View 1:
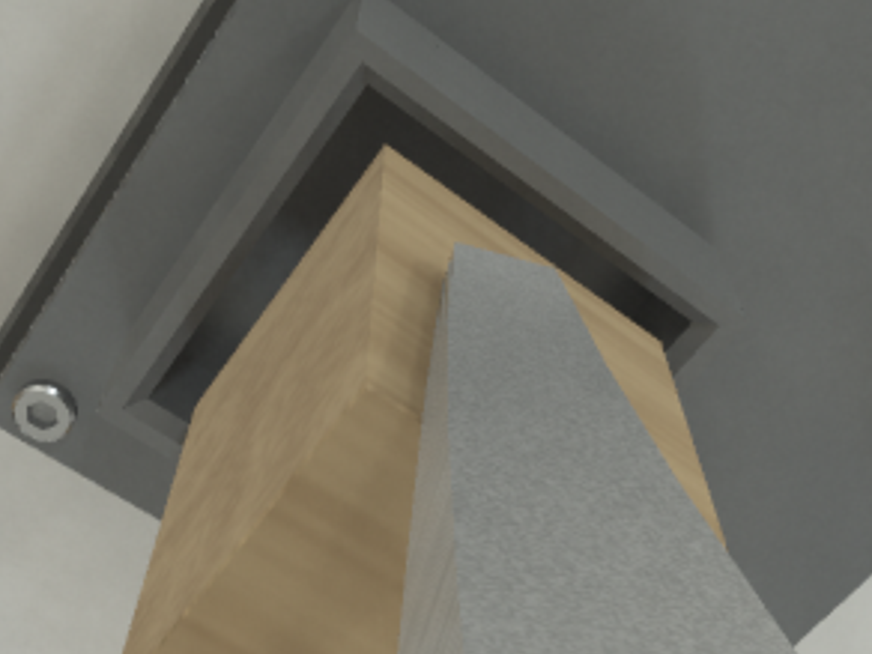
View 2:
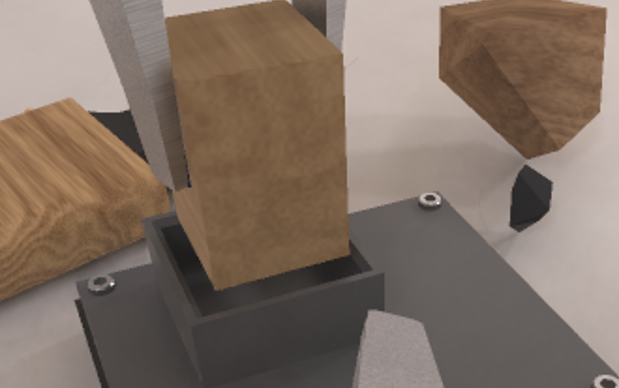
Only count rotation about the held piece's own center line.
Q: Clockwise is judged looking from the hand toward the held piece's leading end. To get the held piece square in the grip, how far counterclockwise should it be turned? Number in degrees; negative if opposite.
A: +21

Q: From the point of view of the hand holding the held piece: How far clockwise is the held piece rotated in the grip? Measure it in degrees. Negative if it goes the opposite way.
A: +21

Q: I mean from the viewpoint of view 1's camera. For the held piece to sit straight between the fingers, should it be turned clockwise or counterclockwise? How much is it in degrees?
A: counterclockwise, 21°
